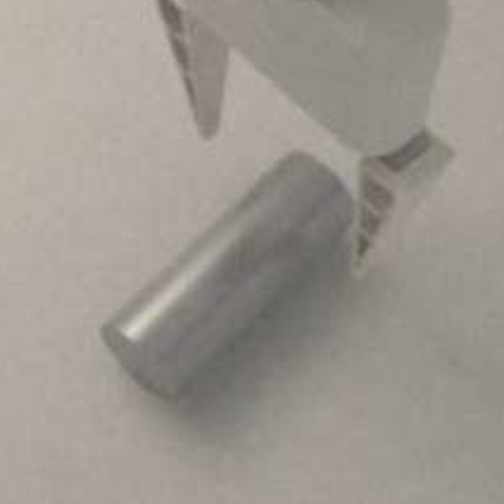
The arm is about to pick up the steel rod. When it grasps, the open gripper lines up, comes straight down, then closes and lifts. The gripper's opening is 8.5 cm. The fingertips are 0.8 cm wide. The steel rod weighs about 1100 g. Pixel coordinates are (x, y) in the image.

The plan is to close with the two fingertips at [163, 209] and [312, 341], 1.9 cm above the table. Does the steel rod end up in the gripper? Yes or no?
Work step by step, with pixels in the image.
Way in: clear.
The fingers overlap it by 2.2 cm from their tips.
Width at the pads: 4.1 cm
Once gripped, the pads press on it head-on.
Weight: about 1100 g
Center of mass: [231, 273], 0.2 cm horizontally from the middle of where it's gripped
The pads can hold that.
Answer: Yes
